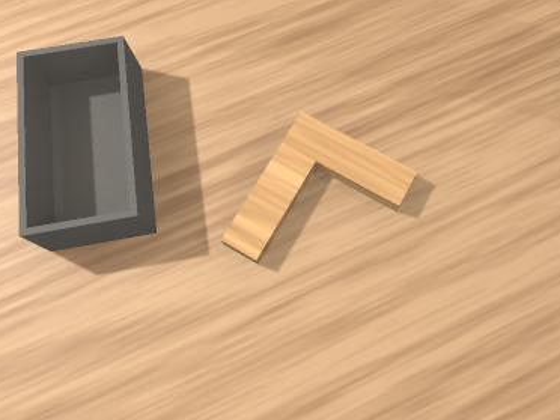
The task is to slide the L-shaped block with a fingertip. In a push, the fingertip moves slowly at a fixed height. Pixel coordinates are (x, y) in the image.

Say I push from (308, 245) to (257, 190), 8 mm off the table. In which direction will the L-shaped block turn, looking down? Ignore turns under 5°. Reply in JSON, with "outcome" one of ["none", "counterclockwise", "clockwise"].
{"outcome": "clockwise"}
